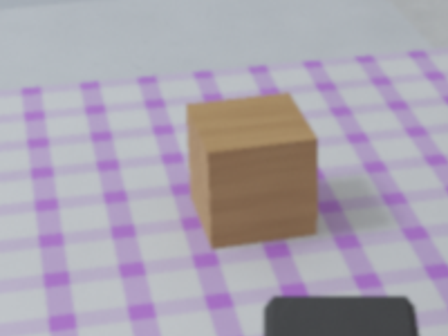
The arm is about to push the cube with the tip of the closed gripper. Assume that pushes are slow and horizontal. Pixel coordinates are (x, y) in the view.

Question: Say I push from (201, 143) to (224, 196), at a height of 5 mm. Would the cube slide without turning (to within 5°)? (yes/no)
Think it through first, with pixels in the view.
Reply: In the view, it goes mostly down.
The center of mass is at (251, 169). Projected to the push's height, it's at (251, 205).
The push's line passes left of the center of mass.
Pushing down, left of the center of mass, turns it counterclockwise.
Answer: no
